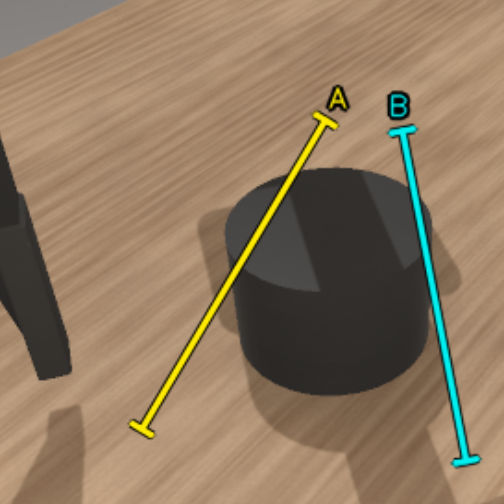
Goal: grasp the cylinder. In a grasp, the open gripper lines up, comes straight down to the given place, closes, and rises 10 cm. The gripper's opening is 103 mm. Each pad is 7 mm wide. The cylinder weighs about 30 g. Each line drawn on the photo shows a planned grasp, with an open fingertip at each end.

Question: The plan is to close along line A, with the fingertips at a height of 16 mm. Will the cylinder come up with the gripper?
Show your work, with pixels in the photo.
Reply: Open fingertips: (141, 429) and (325, 120)
Way in: clear.
The fingers overlap it by 11 mm from their tips.
They meet a corner or a slope.
That's too steep for friction to hold.
Answer: No.
